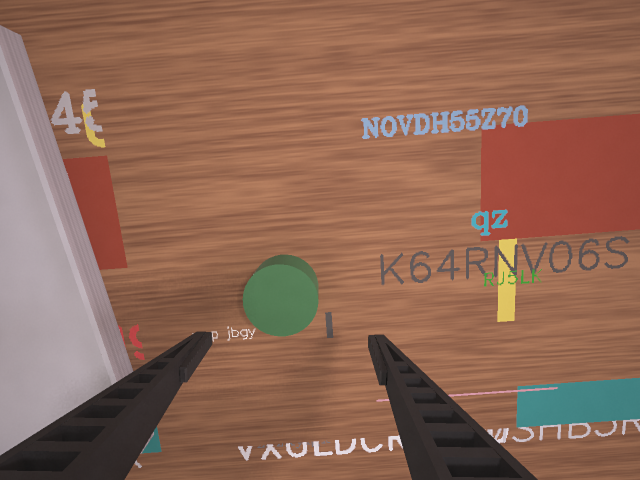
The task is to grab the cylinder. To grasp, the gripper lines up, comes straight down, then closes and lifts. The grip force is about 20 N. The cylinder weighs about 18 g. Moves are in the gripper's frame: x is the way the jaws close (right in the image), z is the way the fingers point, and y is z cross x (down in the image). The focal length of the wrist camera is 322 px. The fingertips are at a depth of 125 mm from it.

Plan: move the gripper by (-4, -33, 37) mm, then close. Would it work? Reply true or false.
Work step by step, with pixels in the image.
Open fingertips: (225, 237) and (350, 240)
Their height above the table: 10 mm
Way in: clear.
Between the pads: nothing. They close 7 mm to the side of it.
Answer: false

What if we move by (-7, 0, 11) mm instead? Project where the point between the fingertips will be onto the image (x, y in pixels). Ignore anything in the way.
(274, 326)

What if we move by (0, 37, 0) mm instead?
(290, 423)
